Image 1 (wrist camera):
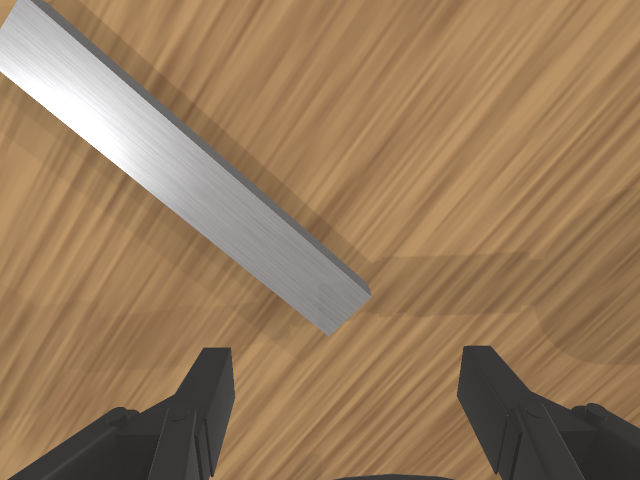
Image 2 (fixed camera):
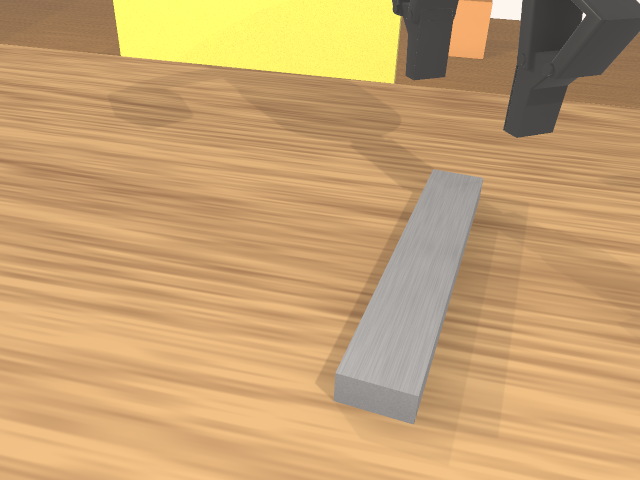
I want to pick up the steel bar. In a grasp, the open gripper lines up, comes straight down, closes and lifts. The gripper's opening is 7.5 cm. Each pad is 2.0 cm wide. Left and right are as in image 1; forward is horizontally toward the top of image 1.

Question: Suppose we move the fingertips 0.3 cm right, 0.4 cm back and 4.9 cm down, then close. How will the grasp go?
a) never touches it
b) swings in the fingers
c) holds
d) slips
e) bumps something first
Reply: d

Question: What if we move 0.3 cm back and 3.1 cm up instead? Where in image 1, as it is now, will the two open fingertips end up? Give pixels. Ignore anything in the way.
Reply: [210, 458] and [499, 455]

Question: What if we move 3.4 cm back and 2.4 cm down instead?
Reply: [250, 404] and [430, 402]
